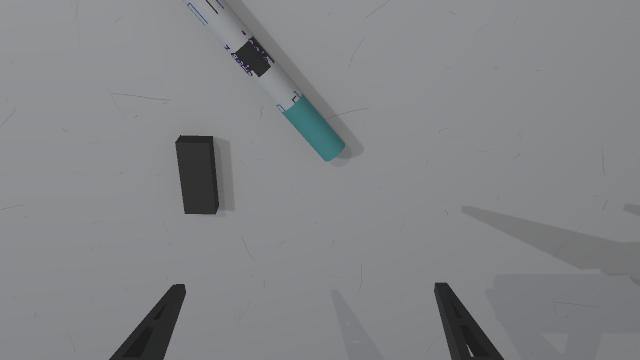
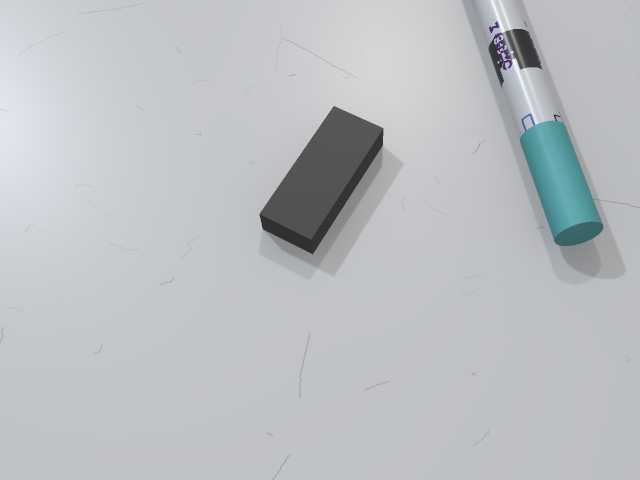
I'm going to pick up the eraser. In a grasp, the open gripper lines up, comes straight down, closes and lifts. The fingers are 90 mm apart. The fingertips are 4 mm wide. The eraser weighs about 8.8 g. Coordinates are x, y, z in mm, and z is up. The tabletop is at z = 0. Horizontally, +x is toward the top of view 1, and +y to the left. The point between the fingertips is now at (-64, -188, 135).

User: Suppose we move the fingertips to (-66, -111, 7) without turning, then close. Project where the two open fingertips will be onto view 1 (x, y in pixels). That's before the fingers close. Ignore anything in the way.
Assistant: (116, 145) and (264, 143)

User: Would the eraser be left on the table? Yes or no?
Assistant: No
